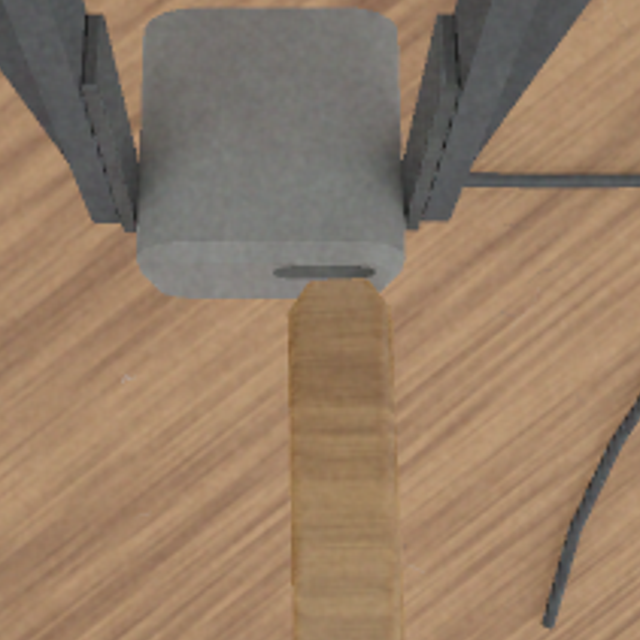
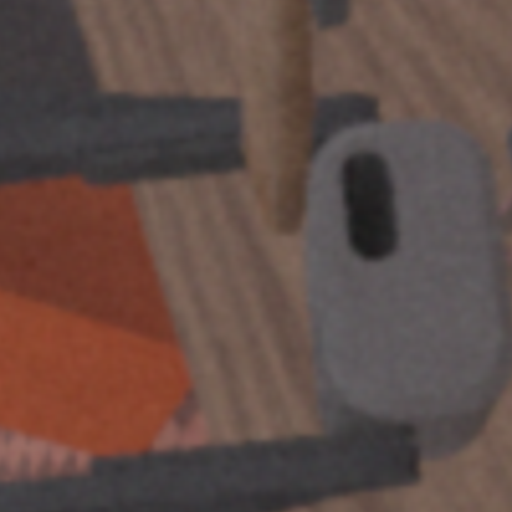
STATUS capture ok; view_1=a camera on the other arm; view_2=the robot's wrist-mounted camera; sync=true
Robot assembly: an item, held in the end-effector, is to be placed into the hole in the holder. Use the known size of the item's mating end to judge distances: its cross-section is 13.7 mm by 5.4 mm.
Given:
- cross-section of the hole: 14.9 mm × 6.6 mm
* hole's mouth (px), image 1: (324, 272)
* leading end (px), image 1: (338, 282)
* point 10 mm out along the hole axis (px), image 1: (325, 340)
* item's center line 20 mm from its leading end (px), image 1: (342, 433)
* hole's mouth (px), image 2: (369, 205)
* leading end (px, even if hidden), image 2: (274, 192)
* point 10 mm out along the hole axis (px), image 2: (373, 182)
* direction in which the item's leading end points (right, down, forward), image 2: [0.02, 0.37, 0.93]
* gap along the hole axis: 4.9 mm
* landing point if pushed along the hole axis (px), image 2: (274, 203)
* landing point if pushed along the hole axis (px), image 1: (337, 247)

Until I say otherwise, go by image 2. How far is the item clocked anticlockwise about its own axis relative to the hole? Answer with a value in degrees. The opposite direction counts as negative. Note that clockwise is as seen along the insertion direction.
11

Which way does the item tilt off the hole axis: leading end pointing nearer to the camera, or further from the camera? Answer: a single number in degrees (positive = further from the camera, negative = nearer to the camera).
-1
